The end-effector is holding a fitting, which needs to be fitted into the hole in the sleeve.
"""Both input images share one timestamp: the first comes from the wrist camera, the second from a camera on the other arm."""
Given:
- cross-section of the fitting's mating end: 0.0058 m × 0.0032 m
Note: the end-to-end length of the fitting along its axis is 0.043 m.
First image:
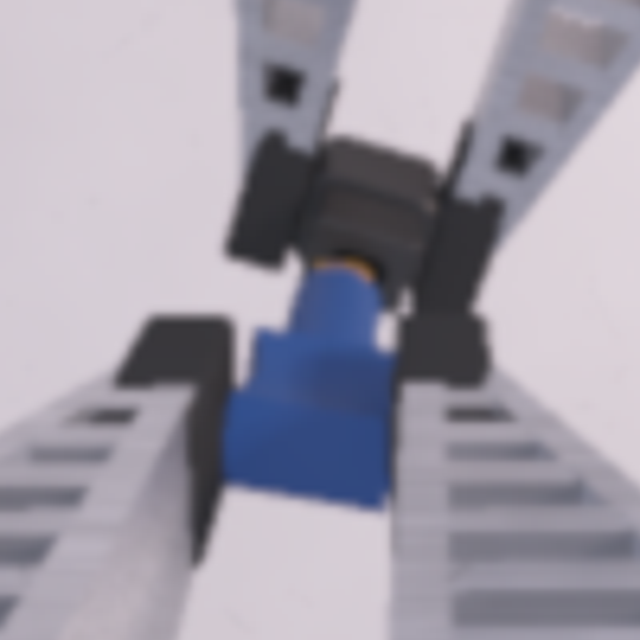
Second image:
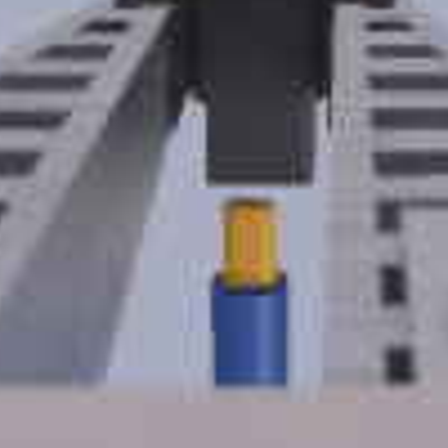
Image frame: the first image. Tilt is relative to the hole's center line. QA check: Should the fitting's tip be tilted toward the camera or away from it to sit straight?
The tip should be tilted 6° toward the camera.

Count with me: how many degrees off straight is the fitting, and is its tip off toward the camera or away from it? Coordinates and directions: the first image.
6 degrees, away from the camera.

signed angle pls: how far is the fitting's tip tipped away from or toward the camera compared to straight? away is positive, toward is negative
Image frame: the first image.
+6°

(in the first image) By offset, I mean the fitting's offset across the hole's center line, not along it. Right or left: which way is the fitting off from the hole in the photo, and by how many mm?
Left, 1.5 mm

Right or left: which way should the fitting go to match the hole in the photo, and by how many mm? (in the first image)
Right, 1.5 mm

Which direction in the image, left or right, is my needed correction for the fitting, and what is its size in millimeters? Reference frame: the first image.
Right, 1.5 mm
